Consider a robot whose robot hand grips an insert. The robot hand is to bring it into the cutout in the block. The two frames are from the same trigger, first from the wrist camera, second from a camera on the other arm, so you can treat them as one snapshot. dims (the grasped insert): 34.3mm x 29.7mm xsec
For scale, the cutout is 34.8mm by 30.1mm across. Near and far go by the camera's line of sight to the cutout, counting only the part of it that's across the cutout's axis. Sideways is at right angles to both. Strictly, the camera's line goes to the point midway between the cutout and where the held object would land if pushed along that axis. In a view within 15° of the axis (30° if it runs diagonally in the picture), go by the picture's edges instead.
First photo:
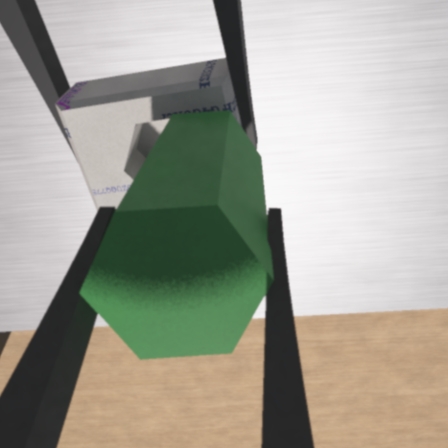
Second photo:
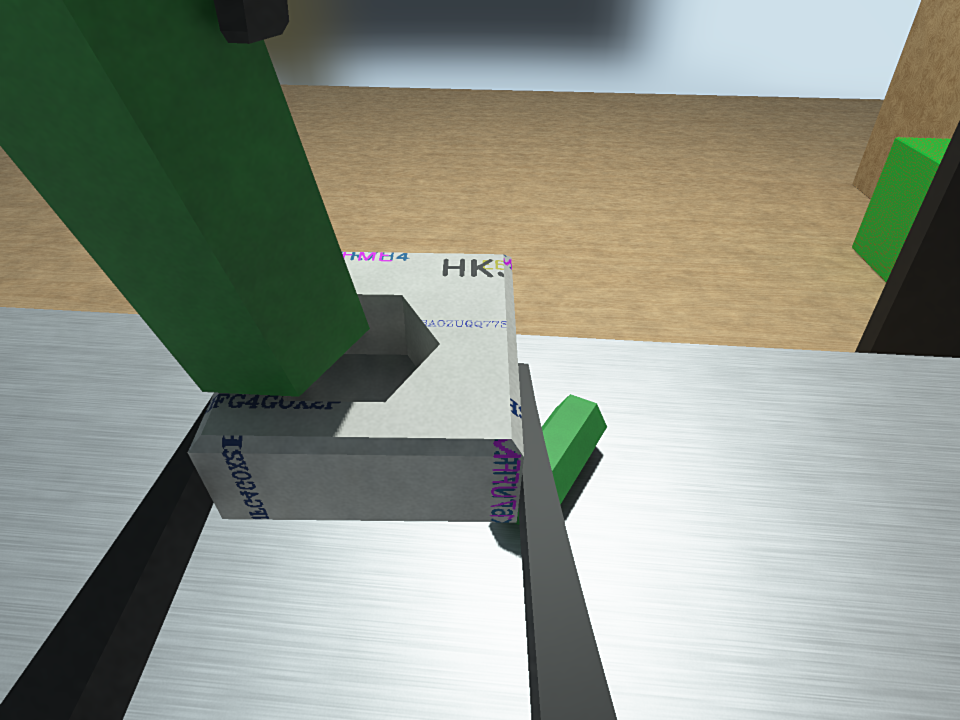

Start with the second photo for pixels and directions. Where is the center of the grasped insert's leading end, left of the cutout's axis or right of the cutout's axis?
Left
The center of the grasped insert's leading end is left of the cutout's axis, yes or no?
Yes
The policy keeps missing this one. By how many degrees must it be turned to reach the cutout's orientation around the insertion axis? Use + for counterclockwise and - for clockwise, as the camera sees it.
7°
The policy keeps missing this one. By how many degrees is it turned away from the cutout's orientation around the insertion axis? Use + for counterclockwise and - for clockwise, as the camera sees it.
-7°
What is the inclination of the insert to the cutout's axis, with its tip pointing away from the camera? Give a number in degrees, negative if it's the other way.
6
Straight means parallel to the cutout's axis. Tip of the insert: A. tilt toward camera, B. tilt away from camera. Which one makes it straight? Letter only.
A
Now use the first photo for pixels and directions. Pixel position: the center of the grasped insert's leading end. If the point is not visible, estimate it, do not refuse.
[206, 160]
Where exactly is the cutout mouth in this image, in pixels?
[175, 163]
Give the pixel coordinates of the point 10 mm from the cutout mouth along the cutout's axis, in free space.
[169, 178]
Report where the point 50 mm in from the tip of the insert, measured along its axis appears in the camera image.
[191, 221]
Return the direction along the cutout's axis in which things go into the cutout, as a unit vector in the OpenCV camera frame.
[0.05, -0.54, 0.84]
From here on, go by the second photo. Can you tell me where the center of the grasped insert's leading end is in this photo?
[278, 325]
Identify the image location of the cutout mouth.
[348, 342]
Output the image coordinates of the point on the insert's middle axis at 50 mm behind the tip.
[120, 41]
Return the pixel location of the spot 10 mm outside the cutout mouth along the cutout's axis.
[341, 301]
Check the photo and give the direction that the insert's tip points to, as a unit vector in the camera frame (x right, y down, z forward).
[0.09, 0.60, 0.79]
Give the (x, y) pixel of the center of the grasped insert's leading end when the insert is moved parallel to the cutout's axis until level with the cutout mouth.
[285, 349]
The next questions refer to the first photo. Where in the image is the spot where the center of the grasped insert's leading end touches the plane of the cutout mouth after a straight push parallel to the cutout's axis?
[208, 152]
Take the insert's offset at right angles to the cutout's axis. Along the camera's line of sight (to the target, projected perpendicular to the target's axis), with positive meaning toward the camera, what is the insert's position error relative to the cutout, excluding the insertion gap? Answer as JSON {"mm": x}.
{"mm": 8}
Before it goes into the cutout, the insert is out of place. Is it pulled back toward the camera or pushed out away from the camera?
Pulled back
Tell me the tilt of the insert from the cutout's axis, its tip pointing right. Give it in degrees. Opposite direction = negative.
-1
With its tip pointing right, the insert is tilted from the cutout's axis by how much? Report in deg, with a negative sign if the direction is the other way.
-1
